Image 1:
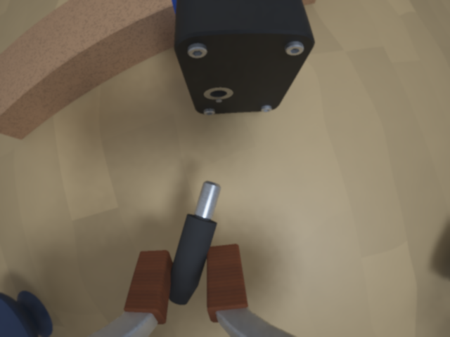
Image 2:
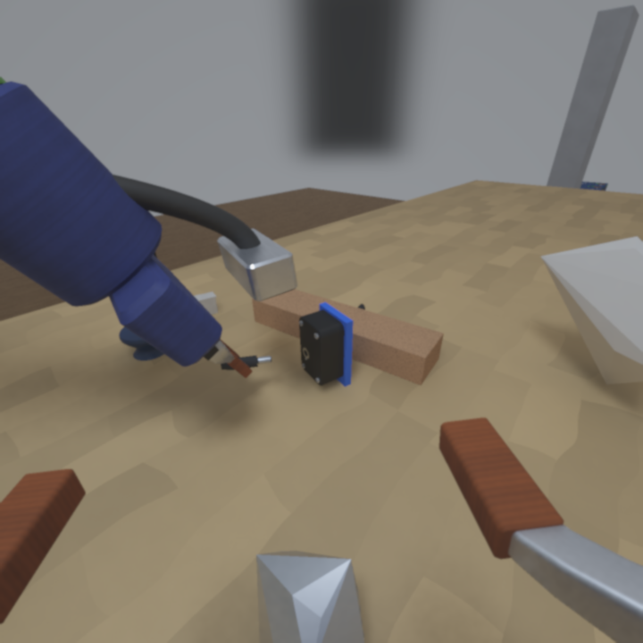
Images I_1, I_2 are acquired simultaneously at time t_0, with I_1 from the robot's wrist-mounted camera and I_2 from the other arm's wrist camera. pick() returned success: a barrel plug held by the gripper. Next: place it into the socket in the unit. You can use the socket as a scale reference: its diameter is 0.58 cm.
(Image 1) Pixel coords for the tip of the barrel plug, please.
(213, 182)
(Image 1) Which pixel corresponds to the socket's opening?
(218, 93)
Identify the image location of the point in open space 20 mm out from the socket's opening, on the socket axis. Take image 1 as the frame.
(222, 152)
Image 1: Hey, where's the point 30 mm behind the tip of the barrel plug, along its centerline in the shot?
(184, 277)
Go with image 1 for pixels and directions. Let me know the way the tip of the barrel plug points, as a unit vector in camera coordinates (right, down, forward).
[0.29, -0.95, 0.12]
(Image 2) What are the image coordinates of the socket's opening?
(305, 353)
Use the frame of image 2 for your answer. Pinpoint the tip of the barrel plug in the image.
(271, 359)
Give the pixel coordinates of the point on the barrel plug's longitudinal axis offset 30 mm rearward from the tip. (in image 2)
(232, 364)
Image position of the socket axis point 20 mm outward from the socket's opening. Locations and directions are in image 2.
(284, 361)
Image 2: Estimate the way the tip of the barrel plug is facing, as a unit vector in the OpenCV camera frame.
[0.98, -0.11, 0.19]
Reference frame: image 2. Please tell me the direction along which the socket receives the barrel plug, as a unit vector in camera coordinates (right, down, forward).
[0.84, -0.29, 0.46]
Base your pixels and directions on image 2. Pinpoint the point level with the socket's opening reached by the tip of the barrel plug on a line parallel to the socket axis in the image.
(303, 347)
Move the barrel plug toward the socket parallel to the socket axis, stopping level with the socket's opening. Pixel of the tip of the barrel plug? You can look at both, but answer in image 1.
(208, 88)
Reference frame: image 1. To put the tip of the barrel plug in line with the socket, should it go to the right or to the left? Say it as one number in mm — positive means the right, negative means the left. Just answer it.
+3.3
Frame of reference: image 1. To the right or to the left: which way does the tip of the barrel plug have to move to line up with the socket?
right
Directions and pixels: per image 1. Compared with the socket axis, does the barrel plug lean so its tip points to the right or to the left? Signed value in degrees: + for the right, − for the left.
+21
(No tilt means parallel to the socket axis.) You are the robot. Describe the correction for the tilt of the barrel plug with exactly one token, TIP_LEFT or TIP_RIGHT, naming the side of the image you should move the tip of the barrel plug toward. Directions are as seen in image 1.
TIP_LEFT
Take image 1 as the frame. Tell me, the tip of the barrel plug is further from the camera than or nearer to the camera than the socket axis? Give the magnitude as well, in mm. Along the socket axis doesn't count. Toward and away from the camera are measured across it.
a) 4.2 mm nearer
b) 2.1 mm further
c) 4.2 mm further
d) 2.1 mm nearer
a
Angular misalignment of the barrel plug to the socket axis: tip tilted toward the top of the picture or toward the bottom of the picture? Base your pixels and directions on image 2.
down
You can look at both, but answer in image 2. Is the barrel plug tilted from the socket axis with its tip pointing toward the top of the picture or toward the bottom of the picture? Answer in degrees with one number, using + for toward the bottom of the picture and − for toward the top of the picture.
+13
